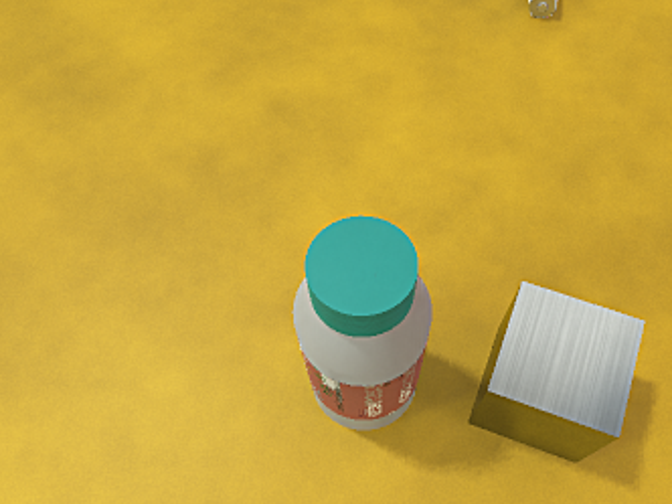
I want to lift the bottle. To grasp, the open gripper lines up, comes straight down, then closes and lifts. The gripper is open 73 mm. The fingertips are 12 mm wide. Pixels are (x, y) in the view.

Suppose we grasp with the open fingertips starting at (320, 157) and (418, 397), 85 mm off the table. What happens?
It's held firmly, and lifts cleanly.
